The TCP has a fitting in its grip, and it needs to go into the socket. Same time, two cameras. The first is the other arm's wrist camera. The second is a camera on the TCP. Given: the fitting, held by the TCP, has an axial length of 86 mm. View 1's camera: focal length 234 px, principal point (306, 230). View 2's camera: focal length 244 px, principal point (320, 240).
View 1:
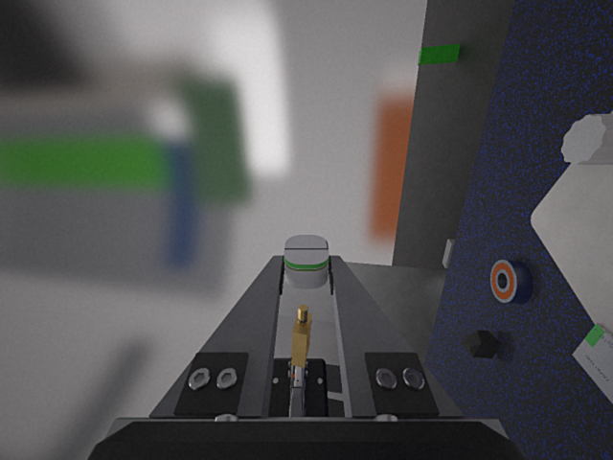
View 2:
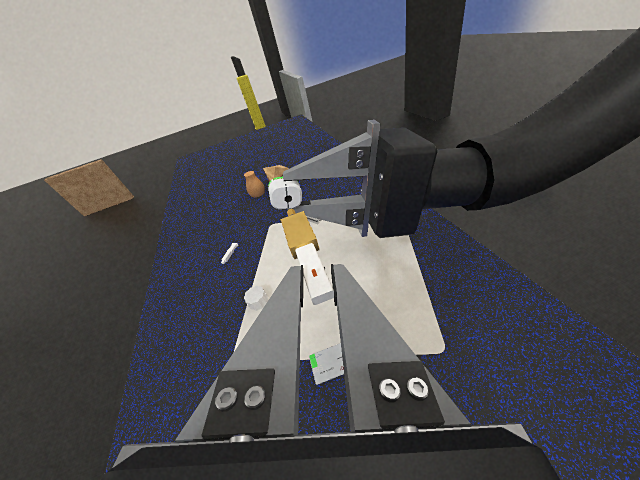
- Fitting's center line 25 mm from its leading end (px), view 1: (301, 334)
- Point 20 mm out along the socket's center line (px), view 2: (291, 210)
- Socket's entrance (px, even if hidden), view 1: (308, 275)
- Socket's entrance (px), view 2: (288, 198)
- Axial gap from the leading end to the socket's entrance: 27 mm
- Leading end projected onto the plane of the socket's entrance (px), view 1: (303, 273)
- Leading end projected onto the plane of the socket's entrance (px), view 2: (286, 195)
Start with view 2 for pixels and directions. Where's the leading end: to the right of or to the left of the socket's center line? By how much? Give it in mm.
1 mm left
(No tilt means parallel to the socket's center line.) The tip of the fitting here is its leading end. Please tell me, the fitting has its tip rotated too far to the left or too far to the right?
Too far to the left.
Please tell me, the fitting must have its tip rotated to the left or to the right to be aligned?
To the right.
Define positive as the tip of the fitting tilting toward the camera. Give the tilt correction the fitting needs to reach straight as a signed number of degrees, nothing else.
2
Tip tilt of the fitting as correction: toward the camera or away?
As correction, the tip should be tilted 2° toward the camera.
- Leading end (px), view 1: (303, 307)
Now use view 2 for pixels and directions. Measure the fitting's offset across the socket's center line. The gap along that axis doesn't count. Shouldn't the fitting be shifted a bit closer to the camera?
No
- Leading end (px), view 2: (291, 212)
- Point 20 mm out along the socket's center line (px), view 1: (308, 301)
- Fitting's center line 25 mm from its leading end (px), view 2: (297, 229)
